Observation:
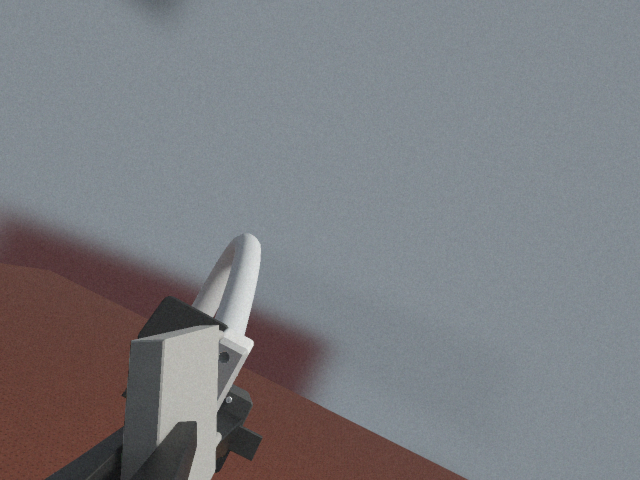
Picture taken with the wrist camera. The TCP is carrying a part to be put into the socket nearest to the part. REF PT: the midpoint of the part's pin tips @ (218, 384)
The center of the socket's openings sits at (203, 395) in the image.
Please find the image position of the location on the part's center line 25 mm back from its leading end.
(196, 404)

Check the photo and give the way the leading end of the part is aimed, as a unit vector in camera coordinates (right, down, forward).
[-0.03, 0.19, 0.98]

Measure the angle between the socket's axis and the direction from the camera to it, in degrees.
29

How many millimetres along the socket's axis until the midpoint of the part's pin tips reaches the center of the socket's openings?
19 mm

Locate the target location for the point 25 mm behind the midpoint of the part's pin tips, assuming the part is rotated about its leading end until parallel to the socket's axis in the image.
(197, 417)

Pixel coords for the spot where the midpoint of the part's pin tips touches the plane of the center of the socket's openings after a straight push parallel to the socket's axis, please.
(229, 367)

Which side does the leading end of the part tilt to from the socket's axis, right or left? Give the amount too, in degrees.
1° right

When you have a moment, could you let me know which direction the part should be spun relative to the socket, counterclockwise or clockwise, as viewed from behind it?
Clockwise

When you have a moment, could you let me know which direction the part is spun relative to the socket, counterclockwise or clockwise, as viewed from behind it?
Counterclockwise

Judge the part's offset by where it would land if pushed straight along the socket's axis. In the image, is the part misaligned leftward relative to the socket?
No

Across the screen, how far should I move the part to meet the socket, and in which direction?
12 mm to the left

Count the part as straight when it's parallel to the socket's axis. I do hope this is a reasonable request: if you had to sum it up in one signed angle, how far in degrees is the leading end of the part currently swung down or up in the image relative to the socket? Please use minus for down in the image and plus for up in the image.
-9°

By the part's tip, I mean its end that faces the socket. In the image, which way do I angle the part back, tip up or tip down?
Tip up

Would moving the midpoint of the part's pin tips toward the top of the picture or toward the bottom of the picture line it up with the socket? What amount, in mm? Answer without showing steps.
13 mm down

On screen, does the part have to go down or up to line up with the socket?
Down
